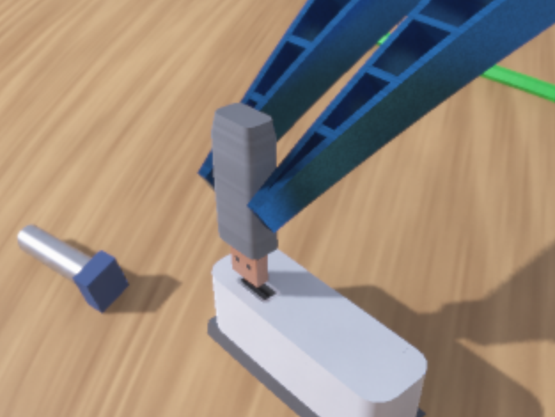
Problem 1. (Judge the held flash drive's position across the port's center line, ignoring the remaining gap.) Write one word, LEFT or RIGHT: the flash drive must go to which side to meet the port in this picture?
RIGHT
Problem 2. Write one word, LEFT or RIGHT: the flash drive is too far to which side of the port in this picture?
LEFT
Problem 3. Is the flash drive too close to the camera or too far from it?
Too far
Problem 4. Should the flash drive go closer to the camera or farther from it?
Closer
